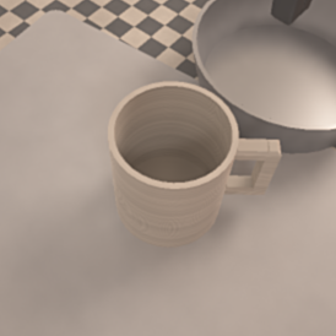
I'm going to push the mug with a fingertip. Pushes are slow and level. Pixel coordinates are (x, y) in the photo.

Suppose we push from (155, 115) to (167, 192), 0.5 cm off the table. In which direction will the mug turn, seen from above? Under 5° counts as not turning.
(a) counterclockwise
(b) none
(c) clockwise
a
